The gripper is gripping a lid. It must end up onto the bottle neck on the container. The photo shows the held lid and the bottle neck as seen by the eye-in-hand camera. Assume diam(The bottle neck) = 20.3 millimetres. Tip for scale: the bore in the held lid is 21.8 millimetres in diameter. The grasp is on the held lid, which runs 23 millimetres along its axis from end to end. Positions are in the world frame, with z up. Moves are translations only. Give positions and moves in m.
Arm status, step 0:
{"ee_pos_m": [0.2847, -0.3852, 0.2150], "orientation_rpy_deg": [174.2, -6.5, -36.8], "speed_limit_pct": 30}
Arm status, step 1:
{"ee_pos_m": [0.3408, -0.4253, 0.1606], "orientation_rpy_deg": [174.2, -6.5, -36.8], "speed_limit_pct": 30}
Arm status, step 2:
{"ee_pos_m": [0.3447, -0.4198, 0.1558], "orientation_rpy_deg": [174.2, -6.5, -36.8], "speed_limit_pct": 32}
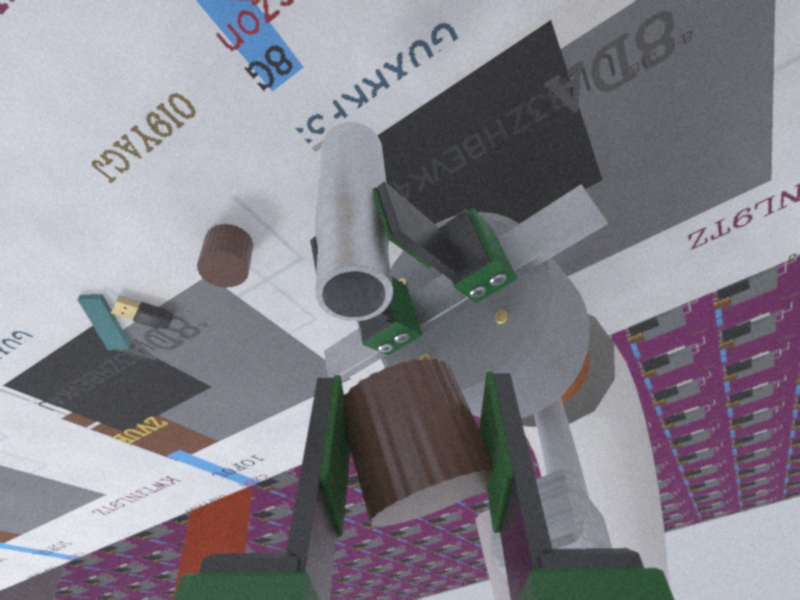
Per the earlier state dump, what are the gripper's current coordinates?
[0.3447, -0.4198, 0.1558]

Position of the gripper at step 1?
[0.3408, -0.4253, 0.1606]

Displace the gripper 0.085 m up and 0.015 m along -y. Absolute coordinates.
[0.3447, -0.4348, 0.2408]
